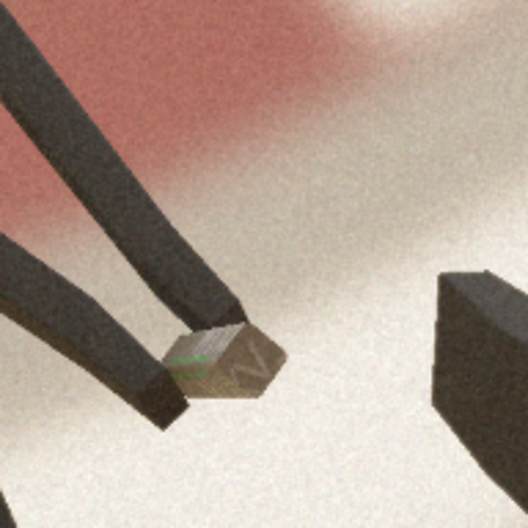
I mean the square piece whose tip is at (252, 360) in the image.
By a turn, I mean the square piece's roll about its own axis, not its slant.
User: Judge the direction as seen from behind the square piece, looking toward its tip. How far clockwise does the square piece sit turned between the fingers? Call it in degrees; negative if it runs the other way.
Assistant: 8.8
